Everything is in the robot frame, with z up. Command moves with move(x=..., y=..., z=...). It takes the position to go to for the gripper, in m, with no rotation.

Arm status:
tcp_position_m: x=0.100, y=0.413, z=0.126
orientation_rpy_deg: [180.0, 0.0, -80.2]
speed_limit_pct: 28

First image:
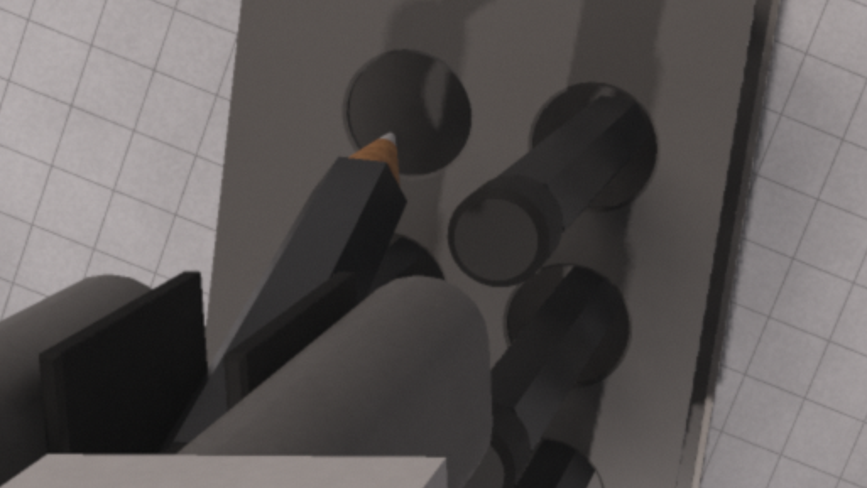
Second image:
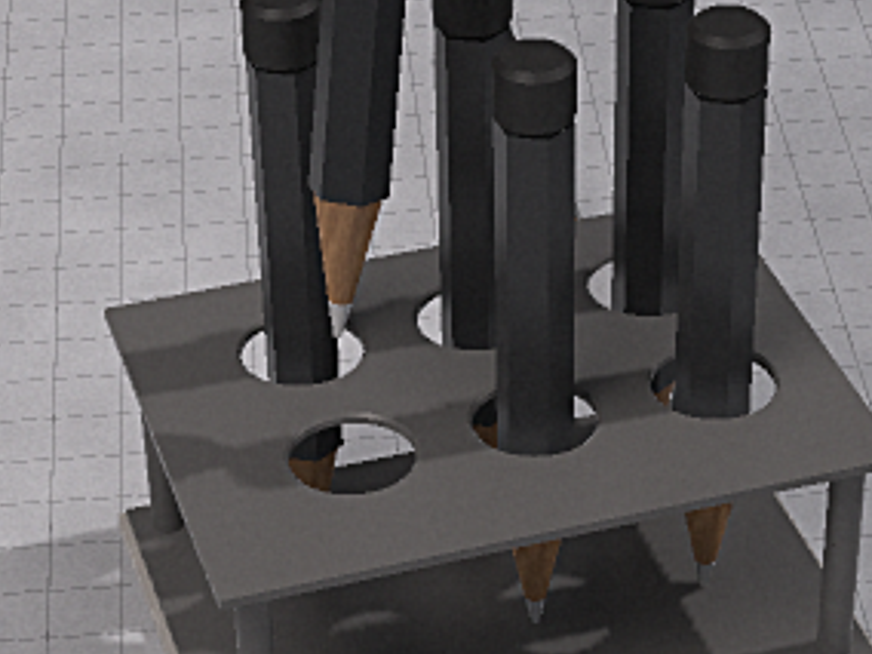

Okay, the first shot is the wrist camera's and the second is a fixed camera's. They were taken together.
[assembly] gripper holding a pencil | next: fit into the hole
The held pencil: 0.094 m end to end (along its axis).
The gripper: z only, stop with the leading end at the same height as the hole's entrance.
move(x=0.100, y=0.413, z=0.108)
